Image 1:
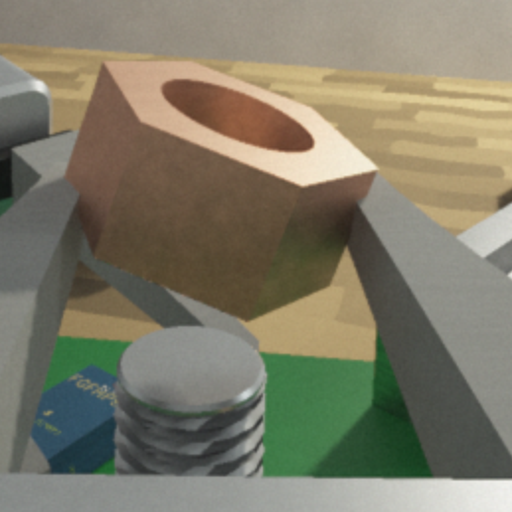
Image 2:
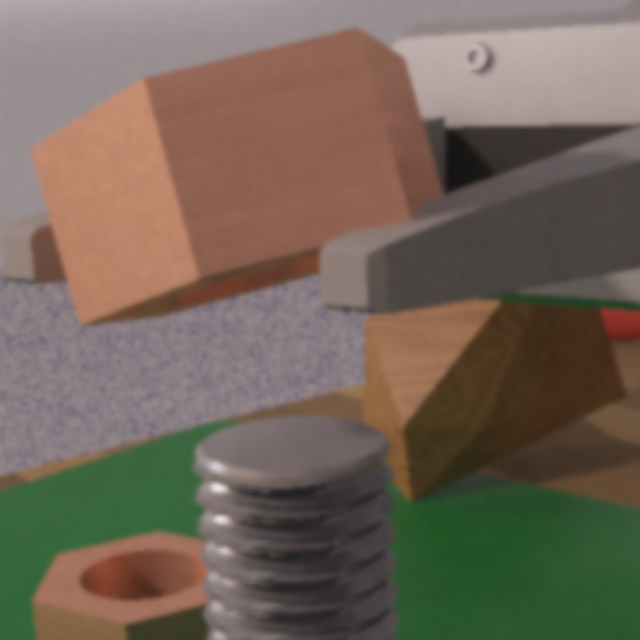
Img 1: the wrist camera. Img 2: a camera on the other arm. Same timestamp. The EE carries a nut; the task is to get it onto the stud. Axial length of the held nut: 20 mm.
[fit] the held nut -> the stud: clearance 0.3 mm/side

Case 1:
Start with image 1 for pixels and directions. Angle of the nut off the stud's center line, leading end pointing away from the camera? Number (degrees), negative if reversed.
3
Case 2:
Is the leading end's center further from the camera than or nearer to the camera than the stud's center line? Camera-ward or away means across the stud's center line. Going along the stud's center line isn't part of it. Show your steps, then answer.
Image 1: leading end at (193, 232), stud at (191, 362)
Image 2: leading end at (270, 276), stud at (292, 441)
Let g be the gap along the axis, d the offset away from image 1's camera, and s the offset to the right in image 1
s ≈ 0.0 mm
In image 1 it looks 18.5 mm out along the axis: 0.86 g + 0.51 d = 18.5
In image 2 it looks 18.7 mm out along the axis: 0.95 g - 0.24 d + 0.18 s = 18.7
Solving: g = 20.2 mm, d = 2.2 mm
=> Further
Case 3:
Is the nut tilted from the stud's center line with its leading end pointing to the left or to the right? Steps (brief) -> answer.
Leading end at (193, 232)
20 mm back along its center line: (237, 116)
If it were straight, that would be at (195, 106)
The difference has a component of 41.3 px to the right
At about 6.6 px/mm, that's 41.3 / 6.6 = 6.3 mm
Its rear end leans asin(6.3 / 20) = 18° that way, so its leading end points to the left
=> Left
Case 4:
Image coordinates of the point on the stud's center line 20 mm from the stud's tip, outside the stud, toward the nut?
(193, 239)
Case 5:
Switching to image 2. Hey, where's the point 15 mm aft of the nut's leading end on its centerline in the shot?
(235, 148)
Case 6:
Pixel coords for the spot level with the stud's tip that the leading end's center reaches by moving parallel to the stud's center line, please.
(280, 447)
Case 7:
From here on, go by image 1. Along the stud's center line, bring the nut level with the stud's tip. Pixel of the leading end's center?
(191, 354)
